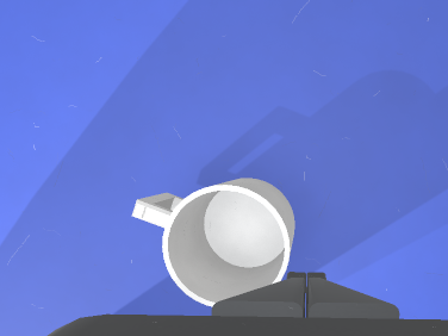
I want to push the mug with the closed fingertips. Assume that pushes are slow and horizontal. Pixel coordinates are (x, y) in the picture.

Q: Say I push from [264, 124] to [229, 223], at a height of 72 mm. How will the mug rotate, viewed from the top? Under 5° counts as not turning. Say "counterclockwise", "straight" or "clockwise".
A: straight
